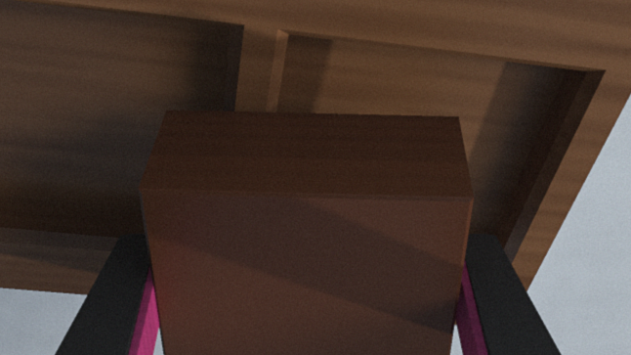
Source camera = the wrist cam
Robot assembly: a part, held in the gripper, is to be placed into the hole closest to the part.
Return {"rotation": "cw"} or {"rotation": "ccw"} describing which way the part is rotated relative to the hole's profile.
{"rotation": "ccw"}
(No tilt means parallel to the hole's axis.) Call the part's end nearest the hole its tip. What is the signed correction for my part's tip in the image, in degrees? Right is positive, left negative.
-3°
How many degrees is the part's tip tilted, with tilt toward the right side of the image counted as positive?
3°
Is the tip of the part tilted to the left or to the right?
The tip is tilted to the right.
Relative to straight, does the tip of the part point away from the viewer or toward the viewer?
away
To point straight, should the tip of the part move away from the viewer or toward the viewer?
toward
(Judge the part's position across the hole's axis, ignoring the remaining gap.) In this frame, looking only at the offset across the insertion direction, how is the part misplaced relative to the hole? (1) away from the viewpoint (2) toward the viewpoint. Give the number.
1
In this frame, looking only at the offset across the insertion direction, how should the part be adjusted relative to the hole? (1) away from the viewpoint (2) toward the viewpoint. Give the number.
2
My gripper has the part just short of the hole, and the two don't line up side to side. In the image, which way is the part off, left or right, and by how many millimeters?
Left, 18.3 mm
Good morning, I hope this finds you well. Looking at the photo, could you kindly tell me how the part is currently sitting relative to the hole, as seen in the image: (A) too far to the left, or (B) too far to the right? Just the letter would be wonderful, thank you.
A
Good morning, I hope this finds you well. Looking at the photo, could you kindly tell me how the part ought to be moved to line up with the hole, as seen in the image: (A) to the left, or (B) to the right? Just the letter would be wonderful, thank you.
B
